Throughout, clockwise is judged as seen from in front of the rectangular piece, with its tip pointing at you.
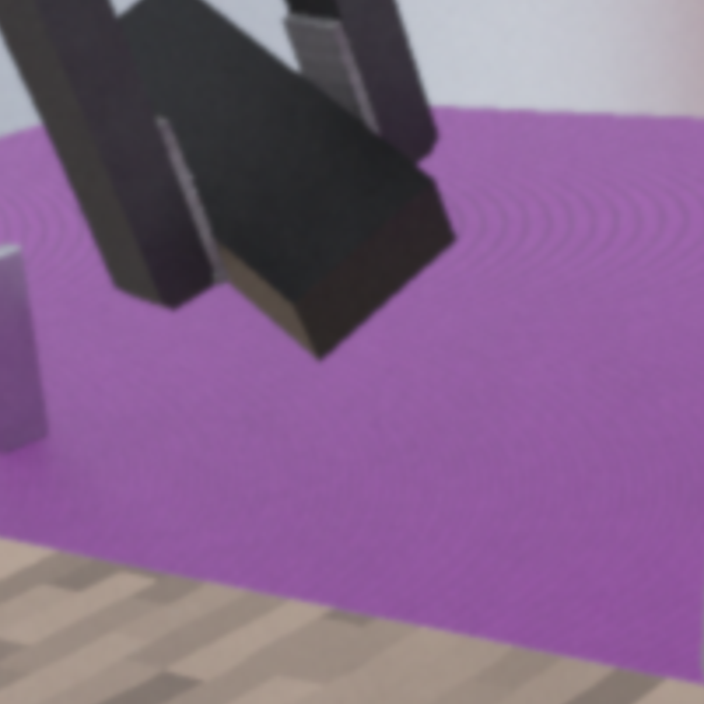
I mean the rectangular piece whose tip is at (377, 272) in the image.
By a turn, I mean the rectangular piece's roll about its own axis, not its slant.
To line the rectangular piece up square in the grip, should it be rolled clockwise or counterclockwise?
clockwise

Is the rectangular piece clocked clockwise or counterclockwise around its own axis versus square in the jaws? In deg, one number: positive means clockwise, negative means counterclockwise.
-16
